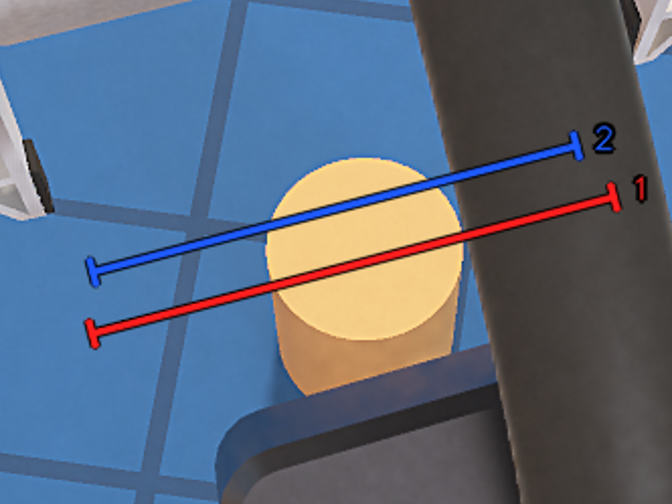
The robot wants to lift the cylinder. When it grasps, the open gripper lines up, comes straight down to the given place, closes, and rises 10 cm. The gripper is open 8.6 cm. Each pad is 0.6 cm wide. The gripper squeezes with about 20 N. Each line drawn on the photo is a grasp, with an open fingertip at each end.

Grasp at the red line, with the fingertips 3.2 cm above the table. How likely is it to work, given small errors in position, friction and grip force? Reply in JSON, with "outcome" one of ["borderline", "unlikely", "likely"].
{"outcome": "likely"}
